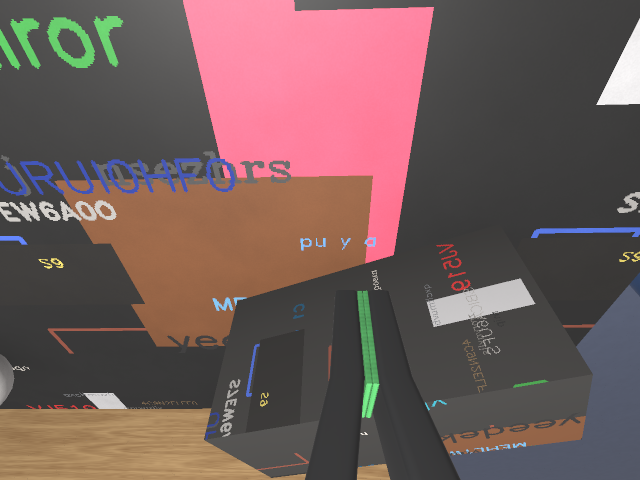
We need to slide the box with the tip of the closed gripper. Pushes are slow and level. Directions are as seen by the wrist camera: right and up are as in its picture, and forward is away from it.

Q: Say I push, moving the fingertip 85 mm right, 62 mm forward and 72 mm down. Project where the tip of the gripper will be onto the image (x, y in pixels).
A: (514, 428)

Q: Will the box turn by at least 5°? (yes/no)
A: yes
